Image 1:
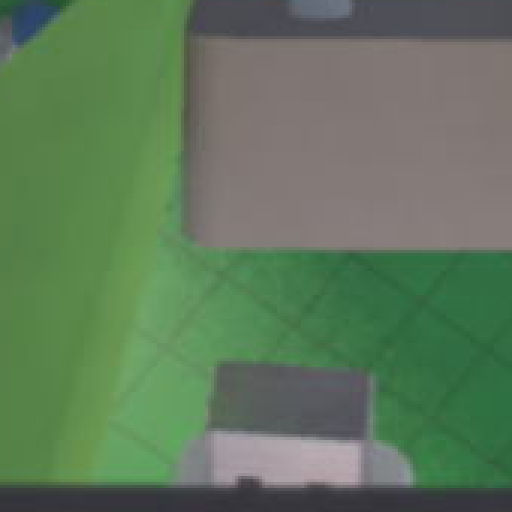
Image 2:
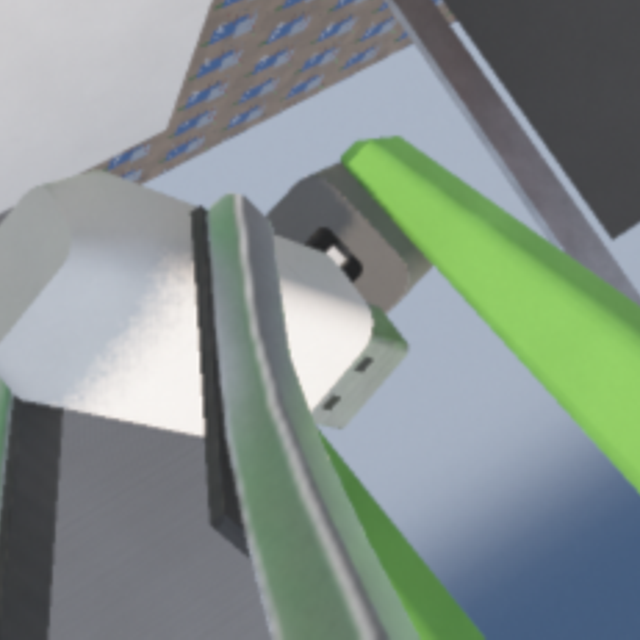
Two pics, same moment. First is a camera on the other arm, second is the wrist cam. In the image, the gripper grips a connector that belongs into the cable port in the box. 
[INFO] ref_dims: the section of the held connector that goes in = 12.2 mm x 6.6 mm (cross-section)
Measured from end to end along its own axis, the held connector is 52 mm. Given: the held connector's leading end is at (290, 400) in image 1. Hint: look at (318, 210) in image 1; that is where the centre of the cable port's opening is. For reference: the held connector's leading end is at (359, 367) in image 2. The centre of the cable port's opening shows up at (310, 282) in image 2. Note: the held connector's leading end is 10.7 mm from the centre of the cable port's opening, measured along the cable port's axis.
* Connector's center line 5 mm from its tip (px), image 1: (290, 443)
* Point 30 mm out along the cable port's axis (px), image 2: (220, 345)

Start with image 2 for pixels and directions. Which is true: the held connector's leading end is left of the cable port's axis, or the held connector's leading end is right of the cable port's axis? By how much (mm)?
8.7 mm right

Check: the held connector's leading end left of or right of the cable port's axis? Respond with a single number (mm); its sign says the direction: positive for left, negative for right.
-8.7

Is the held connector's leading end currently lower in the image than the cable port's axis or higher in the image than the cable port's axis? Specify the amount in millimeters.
6.0 mm lower

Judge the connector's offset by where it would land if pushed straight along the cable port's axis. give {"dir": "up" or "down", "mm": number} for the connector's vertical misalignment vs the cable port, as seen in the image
{"dir": "down", "mm": 6.0}
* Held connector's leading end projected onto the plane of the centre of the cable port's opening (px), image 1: (291, 259)
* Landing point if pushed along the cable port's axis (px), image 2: (383, 342)

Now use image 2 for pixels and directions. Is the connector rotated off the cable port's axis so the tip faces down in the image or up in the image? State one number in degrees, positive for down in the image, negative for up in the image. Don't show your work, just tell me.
20

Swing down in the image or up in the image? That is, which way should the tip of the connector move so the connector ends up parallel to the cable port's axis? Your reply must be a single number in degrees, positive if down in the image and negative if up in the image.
-20

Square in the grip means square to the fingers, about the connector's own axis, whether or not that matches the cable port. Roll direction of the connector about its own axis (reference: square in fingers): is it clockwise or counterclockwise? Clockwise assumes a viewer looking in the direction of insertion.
Counterclockwise

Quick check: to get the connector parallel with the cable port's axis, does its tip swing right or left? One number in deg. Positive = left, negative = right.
20

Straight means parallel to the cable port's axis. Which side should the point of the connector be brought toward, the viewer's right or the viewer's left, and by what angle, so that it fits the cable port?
The viewer's left, 20°
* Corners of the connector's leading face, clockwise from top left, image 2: (377, 302), (413, 349), (341, 433), (308, 384)
